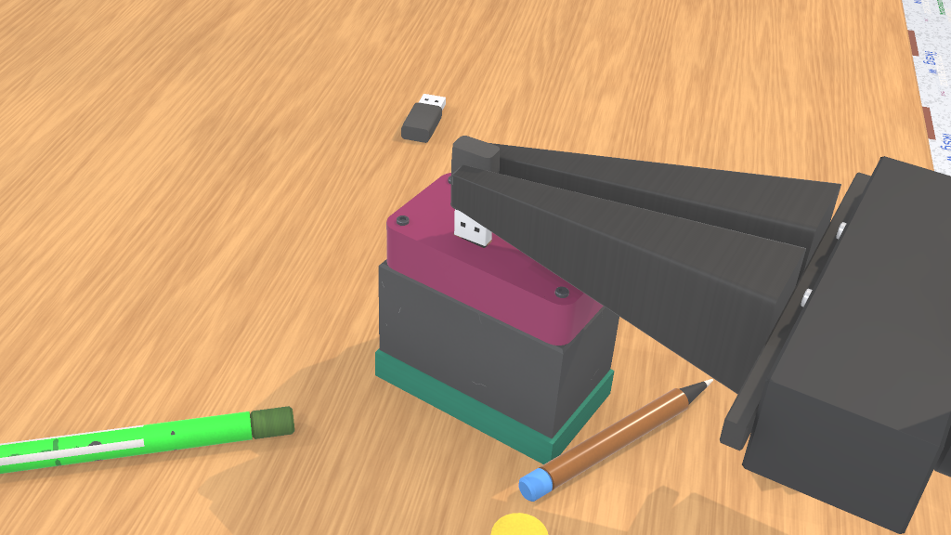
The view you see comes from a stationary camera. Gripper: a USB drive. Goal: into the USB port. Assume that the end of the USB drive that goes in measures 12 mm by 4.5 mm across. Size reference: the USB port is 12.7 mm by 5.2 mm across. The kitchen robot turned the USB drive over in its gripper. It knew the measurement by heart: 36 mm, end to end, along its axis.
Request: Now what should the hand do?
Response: Twist the USB drive 4° clockwise, as seen from its top. Then guide it straight in.

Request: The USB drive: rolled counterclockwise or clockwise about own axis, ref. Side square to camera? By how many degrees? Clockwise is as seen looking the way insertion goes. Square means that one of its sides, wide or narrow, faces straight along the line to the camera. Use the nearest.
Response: 29° clockwise
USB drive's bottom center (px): [472, 237]
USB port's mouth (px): [472, 237]
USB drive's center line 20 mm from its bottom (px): [474, 188]
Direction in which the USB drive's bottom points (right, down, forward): [-0.03, 0.77, 0.64]
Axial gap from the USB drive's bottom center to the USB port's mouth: 0.2 mm
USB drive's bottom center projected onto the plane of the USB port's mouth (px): [472, 237]
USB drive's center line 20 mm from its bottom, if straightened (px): [475, 187]
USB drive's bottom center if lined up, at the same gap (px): [472, 236]
